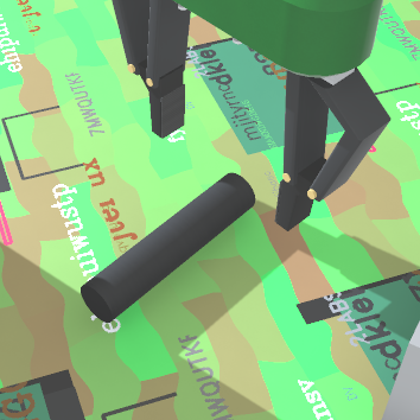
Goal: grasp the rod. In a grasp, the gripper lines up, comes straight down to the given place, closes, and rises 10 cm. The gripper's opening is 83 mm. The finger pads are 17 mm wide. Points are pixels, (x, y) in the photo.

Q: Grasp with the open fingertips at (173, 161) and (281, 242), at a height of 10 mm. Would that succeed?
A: Yes.
